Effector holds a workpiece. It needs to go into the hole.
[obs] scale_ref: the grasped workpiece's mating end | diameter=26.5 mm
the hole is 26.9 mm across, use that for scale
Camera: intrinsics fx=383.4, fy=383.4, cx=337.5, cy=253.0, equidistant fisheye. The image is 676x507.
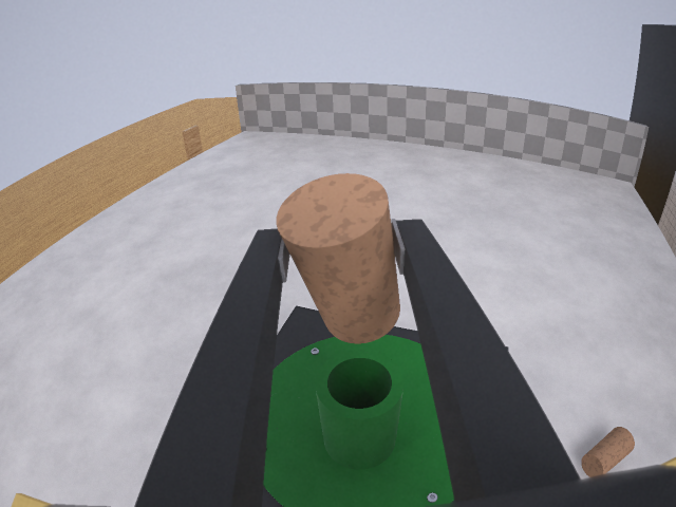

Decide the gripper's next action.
Swing the workpiece's upper end 10° right and 11° away from the camera, pivoting on its leading end. Move the workpiece 1 mm left and 6 mm away from the camera. Then guide it straight in.
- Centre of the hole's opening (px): (359,382)
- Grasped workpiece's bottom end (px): (361,310)
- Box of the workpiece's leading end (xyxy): [324, 280, 400, 343]
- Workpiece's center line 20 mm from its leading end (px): (349,269)
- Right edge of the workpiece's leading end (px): (400,305)
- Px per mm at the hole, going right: 2.4
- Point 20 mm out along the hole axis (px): (359,350)
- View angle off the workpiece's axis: 37°
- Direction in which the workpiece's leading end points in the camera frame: [0.22, 0.69, 0.69]
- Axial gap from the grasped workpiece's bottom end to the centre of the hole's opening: 46 mm
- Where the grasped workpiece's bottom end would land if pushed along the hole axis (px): (362,393)
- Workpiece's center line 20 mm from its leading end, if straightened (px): (361,259)
